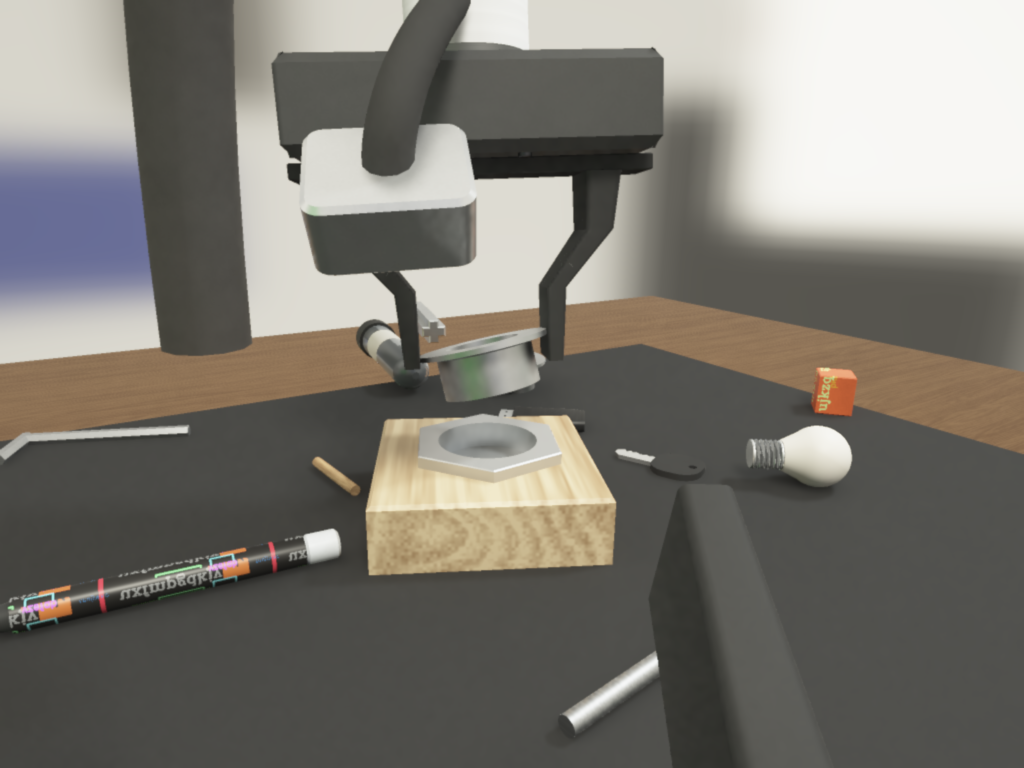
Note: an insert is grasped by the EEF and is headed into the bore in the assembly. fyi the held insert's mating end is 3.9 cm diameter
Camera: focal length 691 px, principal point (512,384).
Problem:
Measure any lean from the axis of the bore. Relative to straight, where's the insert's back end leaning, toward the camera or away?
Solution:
It's leaning away from the camera.
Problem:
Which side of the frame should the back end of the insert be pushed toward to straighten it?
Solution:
Right
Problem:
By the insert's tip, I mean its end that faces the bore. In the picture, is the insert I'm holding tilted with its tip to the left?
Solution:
No
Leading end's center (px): (493,388)
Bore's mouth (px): (487,439)
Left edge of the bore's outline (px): (438,439)
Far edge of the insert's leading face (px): (494,382)
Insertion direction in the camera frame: [-0.01, 0.96, 0.29]
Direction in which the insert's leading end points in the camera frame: [0.22, 0.97, 0.14]
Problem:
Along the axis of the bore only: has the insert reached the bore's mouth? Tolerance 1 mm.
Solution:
No
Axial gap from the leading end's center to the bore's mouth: 22 mm
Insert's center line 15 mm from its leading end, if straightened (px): (493,352)
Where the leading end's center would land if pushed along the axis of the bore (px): (492,440)
